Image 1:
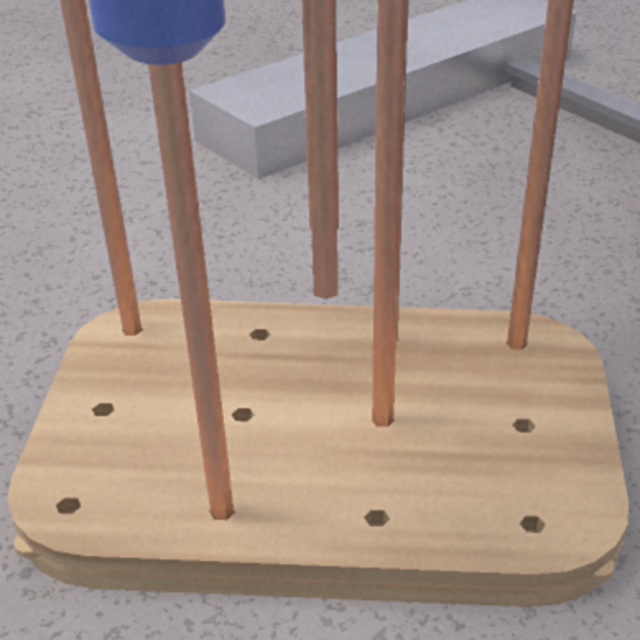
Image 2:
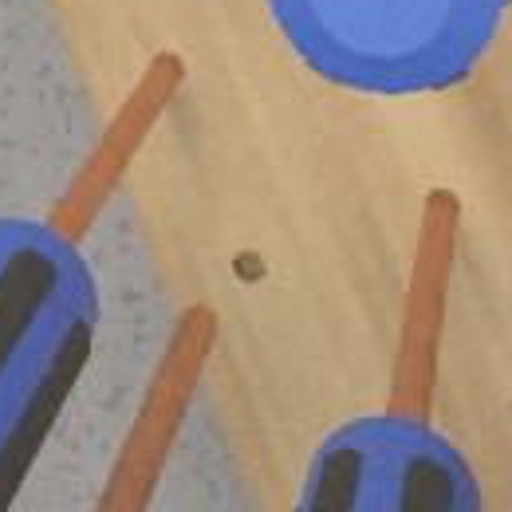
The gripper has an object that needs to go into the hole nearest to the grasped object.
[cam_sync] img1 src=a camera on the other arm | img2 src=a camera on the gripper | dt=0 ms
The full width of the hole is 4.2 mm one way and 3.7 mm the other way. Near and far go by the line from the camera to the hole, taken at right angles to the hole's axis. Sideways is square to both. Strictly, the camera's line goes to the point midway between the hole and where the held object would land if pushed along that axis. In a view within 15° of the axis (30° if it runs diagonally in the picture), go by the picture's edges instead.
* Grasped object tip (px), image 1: (326, 292)
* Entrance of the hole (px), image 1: (376, 518)
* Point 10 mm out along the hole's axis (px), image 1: (377, 471)
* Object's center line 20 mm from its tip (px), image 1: (322, 151)
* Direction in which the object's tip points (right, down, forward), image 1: [-0.01, 0.72, 0.70]
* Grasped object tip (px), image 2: (200, 320)
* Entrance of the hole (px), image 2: (248, 266)
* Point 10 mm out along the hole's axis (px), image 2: (236, 297)
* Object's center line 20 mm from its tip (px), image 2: (166, 401)
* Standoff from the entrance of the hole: 38.9 mm
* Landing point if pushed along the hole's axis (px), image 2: (252, 195)
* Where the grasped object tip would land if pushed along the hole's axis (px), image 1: (331, 499)
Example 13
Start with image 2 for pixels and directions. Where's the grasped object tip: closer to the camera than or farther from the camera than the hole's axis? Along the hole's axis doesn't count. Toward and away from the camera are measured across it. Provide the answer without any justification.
Closer
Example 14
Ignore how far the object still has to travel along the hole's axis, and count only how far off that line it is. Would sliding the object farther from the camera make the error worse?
No
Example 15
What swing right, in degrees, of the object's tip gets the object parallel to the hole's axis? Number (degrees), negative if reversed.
0
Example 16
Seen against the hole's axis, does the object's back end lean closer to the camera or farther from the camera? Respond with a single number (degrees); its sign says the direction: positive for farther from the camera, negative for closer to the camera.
0
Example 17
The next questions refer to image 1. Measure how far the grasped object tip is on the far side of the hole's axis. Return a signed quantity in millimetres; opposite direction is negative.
4.2
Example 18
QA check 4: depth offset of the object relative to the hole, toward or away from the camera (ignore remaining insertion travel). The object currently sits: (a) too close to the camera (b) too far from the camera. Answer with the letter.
b
